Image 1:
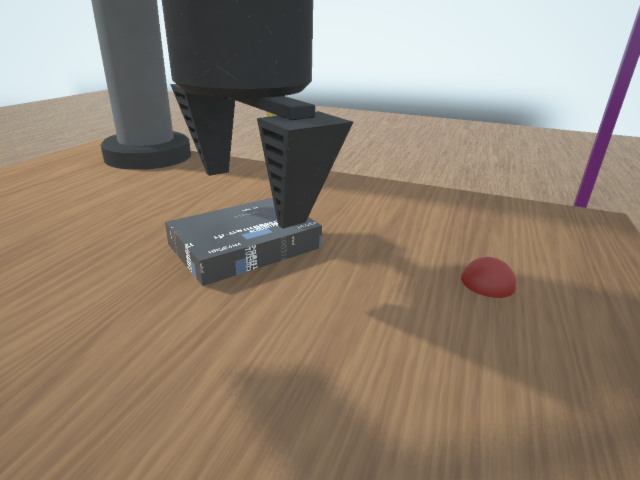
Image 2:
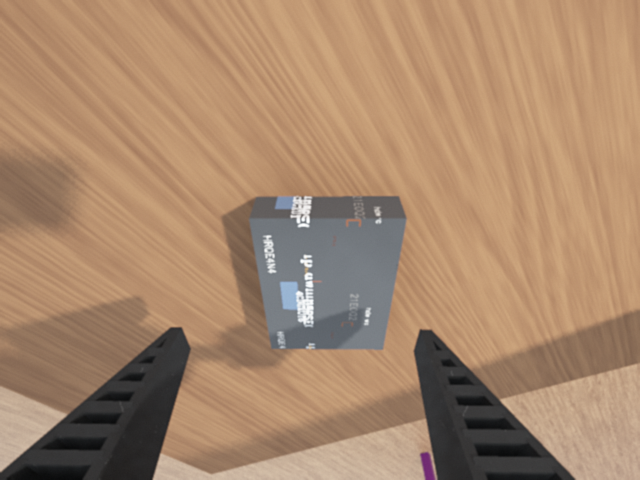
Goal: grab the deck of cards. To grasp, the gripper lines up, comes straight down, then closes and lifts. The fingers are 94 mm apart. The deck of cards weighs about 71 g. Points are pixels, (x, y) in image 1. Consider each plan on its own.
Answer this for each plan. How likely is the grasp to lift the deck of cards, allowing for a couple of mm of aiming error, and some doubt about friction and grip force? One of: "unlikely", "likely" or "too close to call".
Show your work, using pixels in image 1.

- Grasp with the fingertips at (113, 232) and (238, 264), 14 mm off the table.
Way in: clear.
The fingers overlap it by 3 mm from their tips.
They meet a corner or a slope.
That's too steep for friction to hold.
Answer: unlikely

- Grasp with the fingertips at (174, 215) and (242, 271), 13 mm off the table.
Way in: clear.
The fingers overlap it by 4 mm from their tips.
Width at the pads: 61 mm
Once gripped, the pads press on it head-on.
Weight: about 71 g
Center of mass: (244, 235), 28 mm horizontally from the middle of where it's gripped
The pads can hold that.
Answer: likely

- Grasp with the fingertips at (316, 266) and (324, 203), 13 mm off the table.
Way in: clear.
The fingers overlap it by 4 mm from their tips.
They meet a corner or a slope.
That's too steep for friction to hold.
Answer: unlikely
